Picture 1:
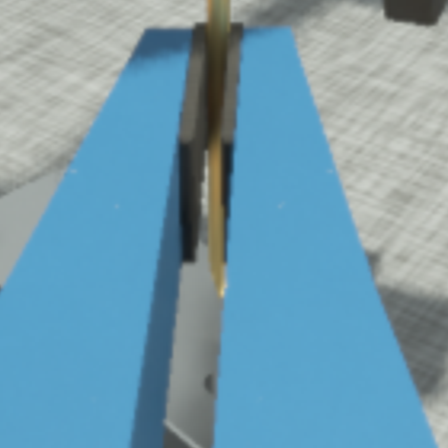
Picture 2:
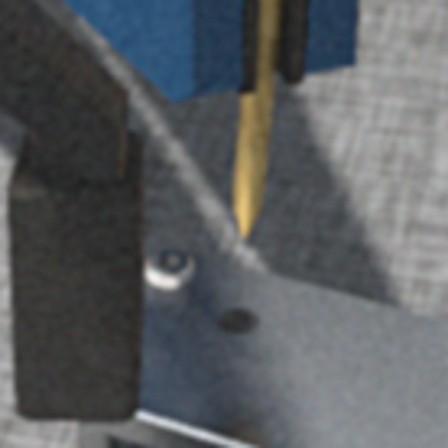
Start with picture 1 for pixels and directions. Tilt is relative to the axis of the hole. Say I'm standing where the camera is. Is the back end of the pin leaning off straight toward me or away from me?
Away

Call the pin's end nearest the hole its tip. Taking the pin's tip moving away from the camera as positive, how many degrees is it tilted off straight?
-8°

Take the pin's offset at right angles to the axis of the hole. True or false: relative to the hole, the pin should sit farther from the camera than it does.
False

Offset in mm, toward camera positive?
-1.6 mm
